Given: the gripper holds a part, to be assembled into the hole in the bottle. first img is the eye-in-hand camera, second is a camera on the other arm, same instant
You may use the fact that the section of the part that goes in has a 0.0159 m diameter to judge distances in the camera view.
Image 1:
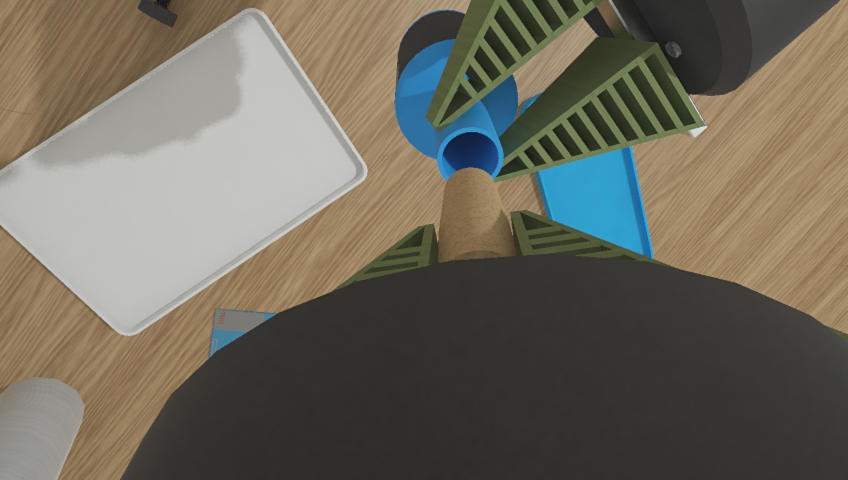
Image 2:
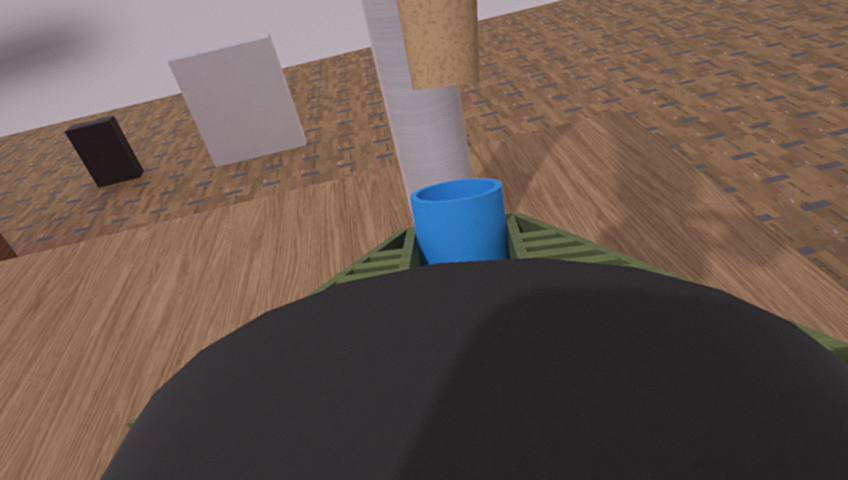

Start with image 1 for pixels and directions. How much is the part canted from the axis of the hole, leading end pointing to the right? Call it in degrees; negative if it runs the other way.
+3
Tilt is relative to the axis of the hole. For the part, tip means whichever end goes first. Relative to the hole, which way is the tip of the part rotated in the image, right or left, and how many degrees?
Right, 3 degrees
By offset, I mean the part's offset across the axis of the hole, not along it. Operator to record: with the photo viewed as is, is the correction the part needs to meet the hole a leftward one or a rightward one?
Rightward
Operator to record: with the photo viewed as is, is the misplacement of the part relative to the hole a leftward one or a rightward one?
Leftward
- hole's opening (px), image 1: (470, 159)
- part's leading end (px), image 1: (470, 191)
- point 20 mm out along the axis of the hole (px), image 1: (477, 189)
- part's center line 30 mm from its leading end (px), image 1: (476, 254)
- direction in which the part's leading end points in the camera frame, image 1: [0.02, -0.51, 0.86]
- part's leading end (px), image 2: (446, 86)
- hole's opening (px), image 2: (455, 189)
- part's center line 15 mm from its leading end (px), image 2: (437, 5)
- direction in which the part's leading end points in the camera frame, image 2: [0.12, 0.96, 0.26]
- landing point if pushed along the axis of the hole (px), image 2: (459, 187)
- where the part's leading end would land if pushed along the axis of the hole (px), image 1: (463, 160)
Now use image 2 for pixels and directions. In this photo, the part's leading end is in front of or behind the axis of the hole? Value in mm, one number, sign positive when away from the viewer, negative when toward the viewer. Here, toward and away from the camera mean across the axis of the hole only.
+1.8
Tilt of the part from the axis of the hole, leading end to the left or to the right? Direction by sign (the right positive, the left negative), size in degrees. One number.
-2
